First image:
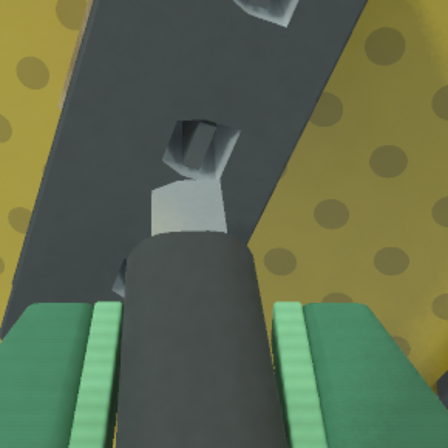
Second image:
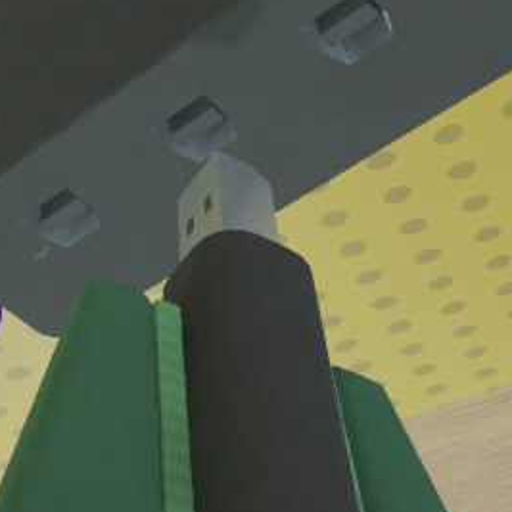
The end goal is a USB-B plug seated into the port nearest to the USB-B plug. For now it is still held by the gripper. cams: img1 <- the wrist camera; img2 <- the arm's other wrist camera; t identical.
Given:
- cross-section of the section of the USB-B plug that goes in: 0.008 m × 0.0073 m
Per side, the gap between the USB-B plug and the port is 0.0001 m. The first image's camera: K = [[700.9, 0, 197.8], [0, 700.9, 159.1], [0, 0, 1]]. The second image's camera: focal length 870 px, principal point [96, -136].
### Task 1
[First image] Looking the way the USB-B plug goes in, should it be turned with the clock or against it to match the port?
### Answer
With it
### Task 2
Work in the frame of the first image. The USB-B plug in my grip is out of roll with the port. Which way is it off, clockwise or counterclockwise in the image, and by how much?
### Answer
Counterclockwise, by 20°.
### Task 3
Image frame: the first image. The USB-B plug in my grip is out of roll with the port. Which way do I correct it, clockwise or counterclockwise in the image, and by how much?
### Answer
Clockwise, by 20°.
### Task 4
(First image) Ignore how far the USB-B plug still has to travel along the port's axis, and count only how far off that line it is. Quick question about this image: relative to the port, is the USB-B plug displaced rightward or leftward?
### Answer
It's displaced leftward.
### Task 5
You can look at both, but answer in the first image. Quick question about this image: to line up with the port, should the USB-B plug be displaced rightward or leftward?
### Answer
It should be displaced rightward.
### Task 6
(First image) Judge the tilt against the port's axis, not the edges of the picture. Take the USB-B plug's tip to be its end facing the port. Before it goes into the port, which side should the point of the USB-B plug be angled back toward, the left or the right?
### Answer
It should be angled back toward the right.
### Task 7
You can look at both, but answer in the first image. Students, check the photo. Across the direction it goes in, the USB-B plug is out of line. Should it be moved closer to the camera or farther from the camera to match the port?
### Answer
Closer
